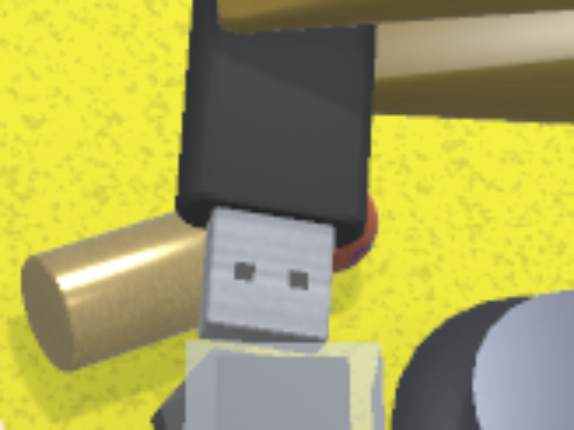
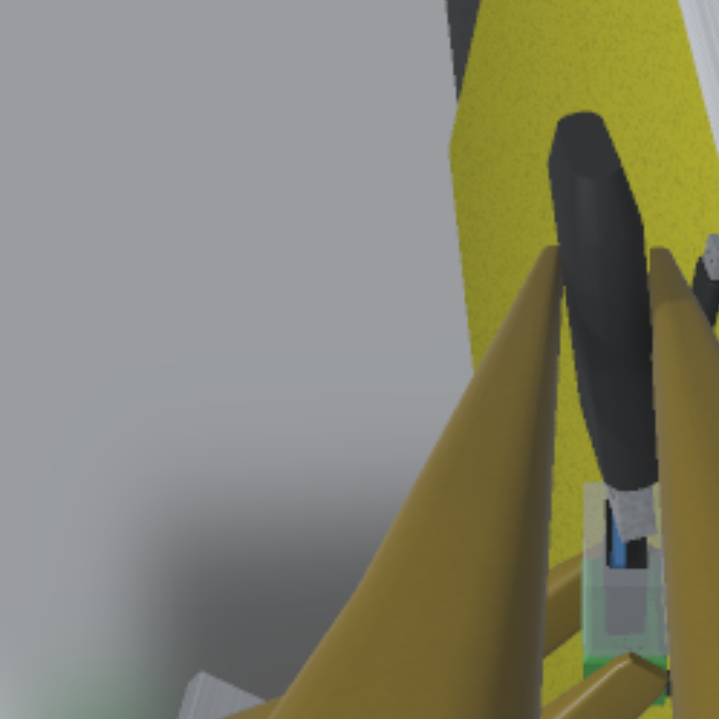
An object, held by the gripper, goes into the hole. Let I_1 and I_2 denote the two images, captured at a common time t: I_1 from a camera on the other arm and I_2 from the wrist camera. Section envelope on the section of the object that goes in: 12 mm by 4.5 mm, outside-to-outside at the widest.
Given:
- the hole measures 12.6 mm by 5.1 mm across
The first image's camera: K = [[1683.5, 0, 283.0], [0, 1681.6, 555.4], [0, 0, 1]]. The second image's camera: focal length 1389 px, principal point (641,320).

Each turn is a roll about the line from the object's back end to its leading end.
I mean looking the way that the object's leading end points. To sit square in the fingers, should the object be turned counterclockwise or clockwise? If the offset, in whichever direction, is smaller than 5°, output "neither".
Clockwise

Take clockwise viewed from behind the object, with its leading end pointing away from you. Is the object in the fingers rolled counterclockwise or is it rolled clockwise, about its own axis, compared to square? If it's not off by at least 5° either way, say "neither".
Counterclockwise

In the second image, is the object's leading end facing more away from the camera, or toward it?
Away
